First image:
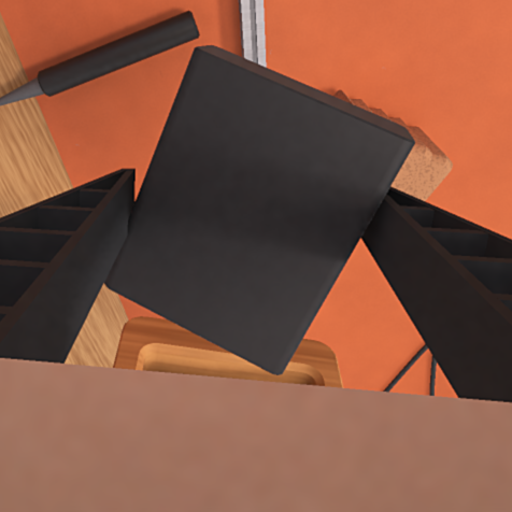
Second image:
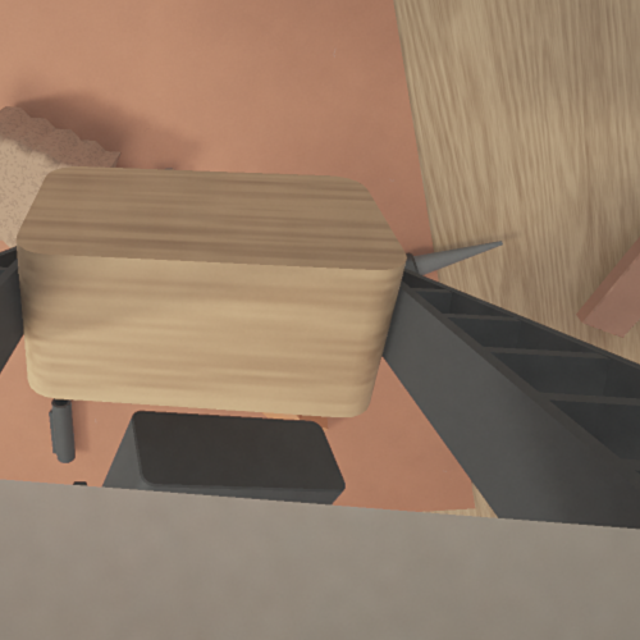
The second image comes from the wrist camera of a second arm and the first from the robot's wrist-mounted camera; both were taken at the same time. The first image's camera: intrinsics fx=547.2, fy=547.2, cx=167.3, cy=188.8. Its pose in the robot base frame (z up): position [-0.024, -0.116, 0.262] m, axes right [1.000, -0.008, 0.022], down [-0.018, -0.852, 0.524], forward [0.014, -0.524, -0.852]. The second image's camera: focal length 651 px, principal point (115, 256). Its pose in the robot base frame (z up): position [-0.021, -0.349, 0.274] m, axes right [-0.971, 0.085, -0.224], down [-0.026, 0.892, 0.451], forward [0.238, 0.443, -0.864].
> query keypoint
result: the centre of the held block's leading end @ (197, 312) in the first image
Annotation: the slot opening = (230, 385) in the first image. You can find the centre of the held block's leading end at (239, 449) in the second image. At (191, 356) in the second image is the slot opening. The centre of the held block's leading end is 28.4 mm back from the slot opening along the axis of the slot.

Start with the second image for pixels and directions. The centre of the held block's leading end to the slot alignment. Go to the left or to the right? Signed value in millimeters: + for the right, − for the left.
-13.6
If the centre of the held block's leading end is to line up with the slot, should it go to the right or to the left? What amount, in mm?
13.6 mm left
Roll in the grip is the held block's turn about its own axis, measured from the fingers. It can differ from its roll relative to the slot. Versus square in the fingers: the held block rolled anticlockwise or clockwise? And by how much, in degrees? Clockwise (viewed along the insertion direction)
11 degrees clockwise
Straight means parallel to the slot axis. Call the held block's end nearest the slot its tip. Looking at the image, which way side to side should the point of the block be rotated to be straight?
Left
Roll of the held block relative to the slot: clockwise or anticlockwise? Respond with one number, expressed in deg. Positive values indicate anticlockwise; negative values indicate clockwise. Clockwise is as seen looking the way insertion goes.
-13
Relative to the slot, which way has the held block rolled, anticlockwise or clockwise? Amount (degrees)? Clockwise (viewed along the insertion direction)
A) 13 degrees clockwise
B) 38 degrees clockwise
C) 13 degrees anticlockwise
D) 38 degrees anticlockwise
A
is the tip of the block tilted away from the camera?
no
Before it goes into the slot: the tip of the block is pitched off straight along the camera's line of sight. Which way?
Toward the lens
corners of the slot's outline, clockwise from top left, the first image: (146, 345), (316, 370), (326, 431), (135, 403)
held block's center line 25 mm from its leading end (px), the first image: (231, 241)
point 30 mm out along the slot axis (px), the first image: (245, 314)
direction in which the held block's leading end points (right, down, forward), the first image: [-0.35, 0.86, 0.36]
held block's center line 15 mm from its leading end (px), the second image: (219, 481)
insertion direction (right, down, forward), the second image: [0.00, -0.87, -0.49]
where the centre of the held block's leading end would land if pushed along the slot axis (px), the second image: (250, 361)
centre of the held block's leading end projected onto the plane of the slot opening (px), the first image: (187, 380)
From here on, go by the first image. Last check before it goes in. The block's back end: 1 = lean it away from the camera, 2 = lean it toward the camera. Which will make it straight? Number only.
2
